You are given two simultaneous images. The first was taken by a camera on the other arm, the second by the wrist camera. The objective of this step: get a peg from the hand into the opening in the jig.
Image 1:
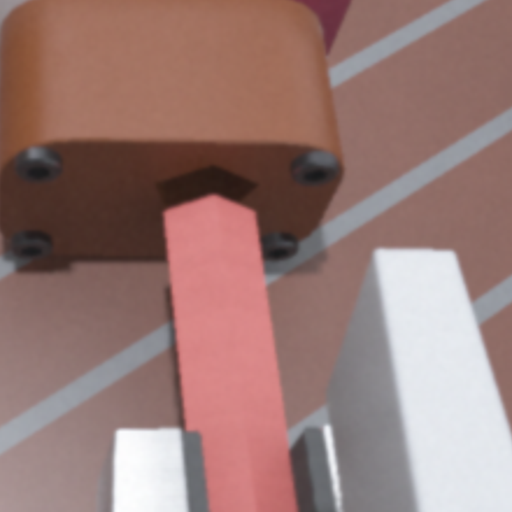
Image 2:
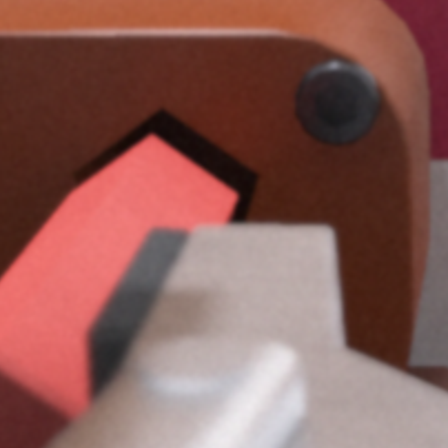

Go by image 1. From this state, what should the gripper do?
It's lined up and straight, so slide it straight in.
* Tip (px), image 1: (206, 215)
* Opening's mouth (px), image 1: (204, 192)
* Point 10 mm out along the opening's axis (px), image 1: (210, 254)
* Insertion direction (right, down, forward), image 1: [-0.03, -0.85, 0.52]
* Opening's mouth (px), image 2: (167, 204)
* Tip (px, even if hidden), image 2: (156, 218)
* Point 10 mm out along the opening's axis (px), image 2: (139, 243)
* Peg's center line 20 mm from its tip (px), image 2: (101, 307)
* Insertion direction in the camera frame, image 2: [0.10, -0.24, 0.97]
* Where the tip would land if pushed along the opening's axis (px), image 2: (166, 204)
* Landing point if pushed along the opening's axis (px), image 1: (204, 192)
